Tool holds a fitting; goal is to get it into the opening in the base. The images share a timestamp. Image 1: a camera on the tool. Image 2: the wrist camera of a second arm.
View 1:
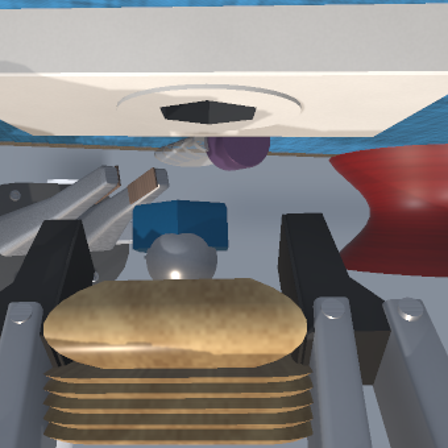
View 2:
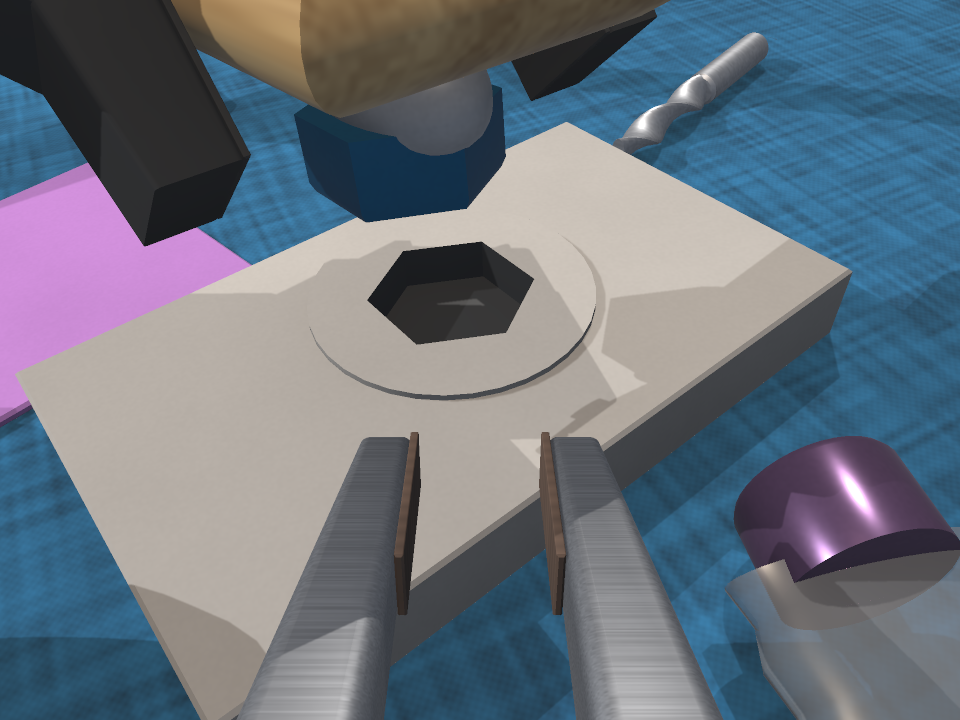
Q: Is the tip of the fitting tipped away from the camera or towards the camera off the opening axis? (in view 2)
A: Towards
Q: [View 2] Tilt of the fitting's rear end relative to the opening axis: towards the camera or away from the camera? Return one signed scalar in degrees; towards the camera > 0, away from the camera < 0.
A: -7
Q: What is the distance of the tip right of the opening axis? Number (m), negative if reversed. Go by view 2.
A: -0.0047
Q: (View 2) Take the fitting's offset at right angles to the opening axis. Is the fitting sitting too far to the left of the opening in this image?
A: Yes
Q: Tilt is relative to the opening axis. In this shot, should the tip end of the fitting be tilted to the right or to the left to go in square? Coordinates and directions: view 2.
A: It should be tilted to the left.
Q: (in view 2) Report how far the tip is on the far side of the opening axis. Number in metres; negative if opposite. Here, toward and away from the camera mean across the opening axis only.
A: -0.0053
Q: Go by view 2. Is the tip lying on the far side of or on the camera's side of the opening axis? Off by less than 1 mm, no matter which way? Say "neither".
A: Camera's side
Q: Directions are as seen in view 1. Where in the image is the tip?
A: (181, 208)
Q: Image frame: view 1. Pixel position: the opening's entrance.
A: (208, 113)
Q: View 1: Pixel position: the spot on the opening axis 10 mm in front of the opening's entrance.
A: (207, 151)
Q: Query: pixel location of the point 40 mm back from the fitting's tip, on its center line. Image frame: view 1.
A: (183, 369)
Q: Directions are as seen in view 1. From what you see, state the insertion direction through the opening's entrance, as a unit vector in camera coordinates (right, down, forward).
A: [0.02, -0.99, 0.11]
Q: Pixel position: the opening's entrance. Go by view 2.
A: (451, 289)
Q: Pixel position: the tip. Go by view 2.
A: (409, 178)
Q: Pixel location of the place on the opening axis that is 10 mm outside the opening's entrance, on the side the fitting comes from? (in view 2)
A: (447, 240)
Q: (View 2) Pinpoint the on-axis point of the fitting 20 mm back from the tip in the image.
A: (388, 28)
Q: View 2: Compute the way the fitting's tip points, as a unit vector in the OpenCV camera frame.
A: [0.08, 0.78, 0.62]
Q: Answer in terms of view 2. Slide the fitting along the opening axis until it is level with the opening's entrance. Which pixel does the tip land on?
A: (424, 313)
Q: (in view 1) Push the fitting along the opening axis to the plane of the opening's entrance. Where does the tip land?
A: (182, 115)
